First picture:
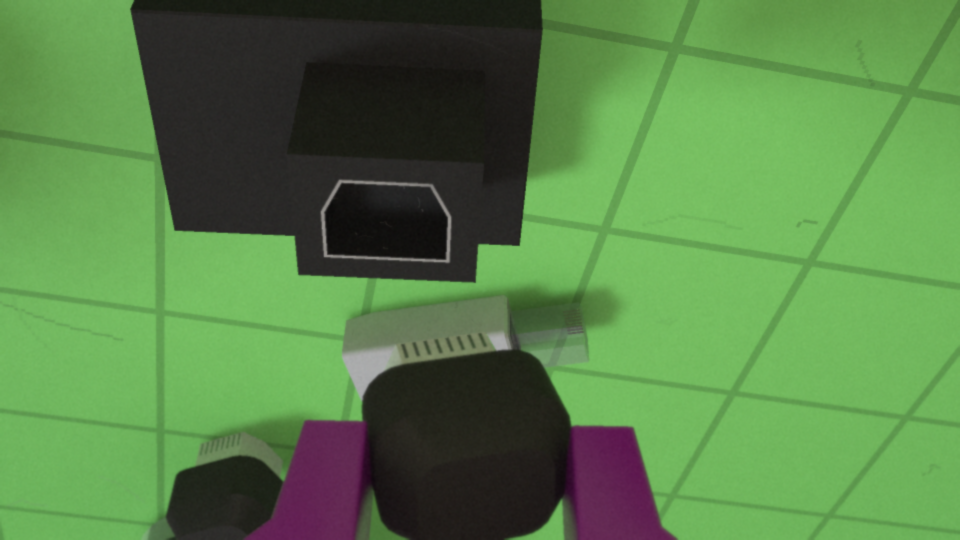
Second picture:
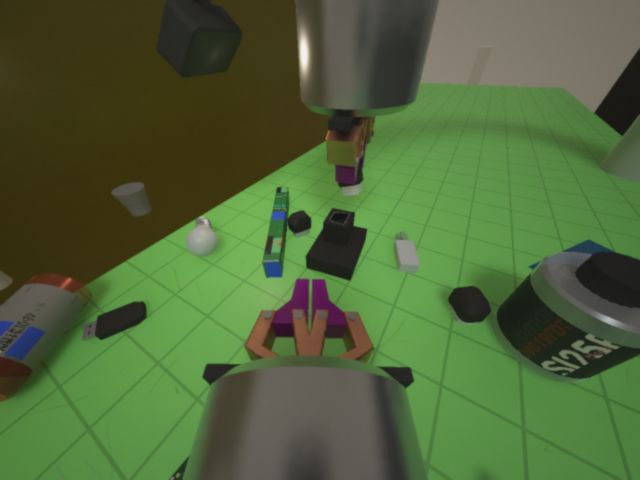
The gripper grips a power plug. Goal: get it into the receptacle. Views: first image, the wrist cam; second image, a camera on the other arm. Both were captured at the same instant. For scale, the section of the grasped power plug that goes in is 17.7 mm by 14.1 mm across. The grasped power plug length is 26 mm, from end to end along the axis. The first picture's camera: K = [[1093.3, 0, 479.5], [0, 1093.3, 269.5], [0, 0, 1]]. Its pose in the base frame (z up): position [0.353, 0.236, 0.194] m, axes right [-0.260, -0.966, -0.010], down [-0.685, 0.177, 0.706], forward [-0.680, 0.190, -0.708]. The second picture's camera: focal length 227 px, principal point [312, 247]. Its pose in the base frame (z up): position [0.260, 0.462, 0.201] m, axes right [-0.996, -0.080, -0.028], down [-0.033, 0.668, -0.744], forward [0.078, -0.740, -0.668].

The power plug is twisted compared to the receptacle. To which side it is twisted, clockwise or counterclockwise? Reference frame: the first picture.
Counterclockwise
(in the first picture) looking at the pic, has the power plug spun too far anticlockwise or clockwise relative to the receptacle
anticlockwise
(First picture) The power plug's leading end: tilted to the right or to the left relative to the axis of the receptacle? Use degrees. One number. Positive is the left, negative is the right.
13
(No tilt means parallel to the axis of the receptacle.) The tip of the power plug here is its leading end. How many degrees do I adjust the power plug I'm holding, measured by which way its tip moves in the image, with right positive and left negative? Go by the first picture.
13°
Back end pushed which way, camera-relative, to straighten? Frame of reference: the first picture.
Away from the camera.
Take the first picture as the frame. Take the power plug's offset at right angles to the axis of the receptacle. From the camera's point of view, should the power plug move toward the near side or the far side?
Toward the near side.
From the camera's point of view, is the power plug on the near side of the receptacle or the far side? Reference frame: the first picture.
The far side.
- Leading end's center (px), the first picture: [442, 380]
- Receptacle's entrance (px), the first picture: [386, 222]
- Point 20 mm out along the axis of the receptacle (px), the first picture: [375, 322]
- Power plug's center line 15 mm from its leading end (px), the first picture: [466, 445]
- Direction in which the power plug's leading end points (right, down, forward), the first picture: [-0.23, -0.46, 0.85]
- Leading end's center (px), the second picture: [352, 193]
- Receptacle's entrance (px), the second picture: [339, 217]
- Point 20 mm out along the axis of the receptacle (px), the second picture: [340, 199]
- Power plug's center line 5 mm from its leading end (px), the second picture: [351, 187]
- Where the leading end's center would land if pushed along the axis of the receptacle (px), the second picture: [350, 214]
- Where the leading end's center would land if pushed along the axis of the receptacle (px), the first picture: [447, 265]
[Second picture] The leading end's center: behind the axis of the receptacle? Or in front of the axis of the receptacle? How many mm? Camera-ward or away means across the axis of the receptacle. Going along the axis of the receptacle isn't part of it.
6.9 mm behind
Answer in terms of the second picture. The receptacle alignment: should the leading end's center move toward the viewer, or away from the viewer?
Toward
